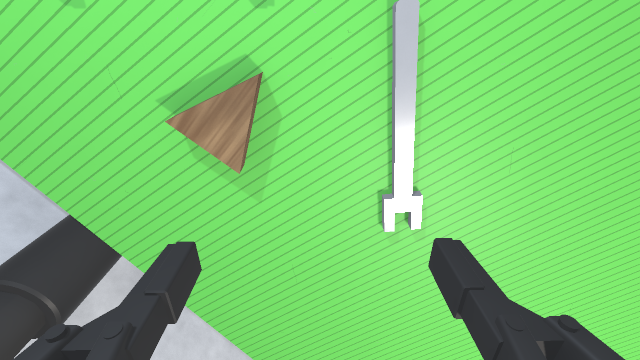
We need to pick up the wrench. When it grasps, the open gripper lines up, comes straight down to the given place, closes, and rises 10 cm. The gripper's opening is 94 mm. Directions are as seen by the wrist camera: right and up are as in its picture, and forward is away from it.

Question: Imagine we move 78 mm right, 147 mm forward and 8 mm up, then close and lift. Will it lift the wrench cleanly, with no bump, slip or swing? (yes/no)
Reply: no

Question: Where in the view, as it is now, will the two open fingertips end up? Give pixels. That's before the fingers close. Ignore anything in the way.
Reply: [351, 205] and [454, 204]

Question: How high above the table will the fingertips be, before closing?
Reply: 12 mm

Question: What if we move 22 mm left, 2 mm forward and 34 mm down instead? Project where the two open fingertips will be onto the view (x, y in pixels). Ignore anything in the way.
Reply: [146, 337] and [375, 333]

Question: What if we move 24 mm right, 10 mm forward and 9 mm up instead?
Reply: [262, 228] and [474, 225]

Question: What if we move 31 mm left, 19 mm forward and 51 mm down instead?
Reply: [149, 355] and [349, 351]

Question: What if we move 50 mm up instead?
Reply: [199, 132] and [430, 131]
